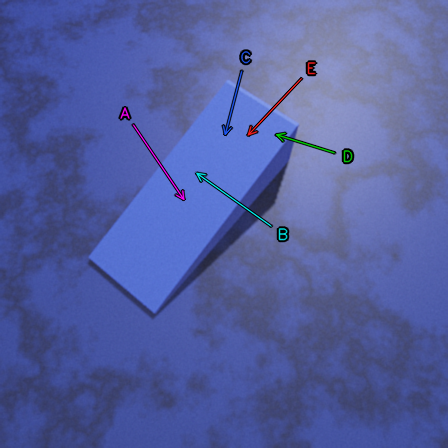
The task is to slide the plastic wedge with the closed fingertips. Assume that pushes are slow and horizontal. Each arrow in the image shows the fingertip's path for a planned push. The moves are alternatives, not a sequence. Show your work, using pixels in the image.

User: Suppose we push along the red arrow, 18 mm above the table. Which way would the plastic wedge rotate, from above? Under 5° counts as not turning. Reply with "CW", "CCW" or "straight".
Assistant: Center of mass: (213, 176)
Path: (301, 78) to (248, 134)
Looking along the push, its line passes 1 mm left of the center of mass.
That leaves almost no lever to turn it.
Answer: straight

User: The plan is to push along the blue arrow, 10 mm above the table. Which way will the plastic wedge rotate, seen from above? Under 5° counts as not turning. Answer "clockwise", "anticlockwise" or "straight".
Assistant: Center of mass: (213, 176)
Path: (241, 71) to (225, 134)
The line of the push goes through the center of mass.
That leaves almost no lever to turn it.
Answer: straight
